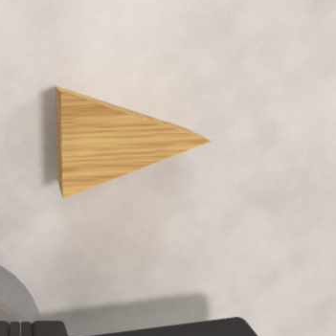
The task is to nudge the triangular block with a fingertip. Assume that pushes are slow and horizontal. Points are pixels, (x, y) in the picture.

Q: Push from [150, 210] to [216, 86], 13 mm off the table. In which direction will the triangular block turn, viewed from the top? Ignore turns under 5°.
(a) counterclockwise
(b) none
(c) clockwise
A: a
